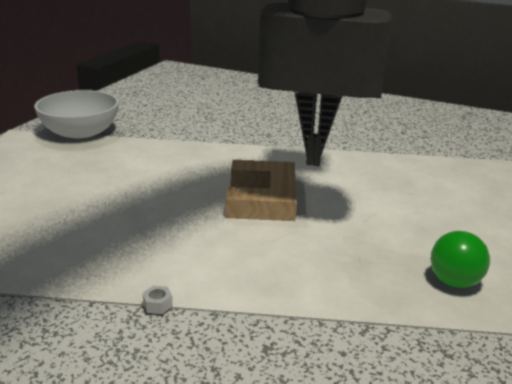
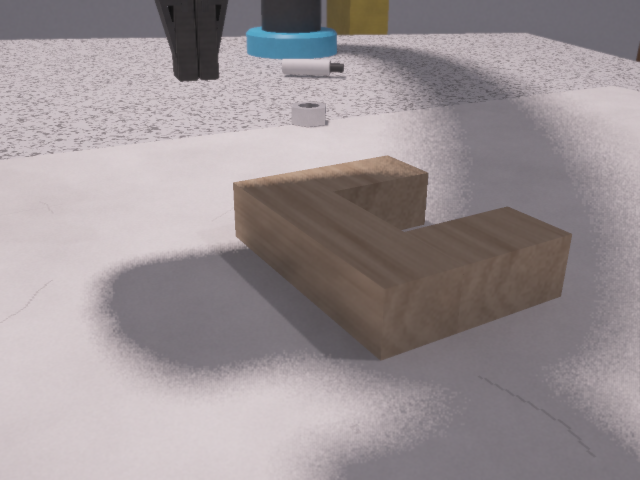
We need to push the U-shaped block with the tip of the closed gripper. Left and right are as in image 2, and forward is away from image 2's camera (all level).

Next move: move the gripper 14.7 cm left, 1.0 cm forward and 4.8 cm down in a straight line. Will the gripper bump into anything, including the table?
Yes.
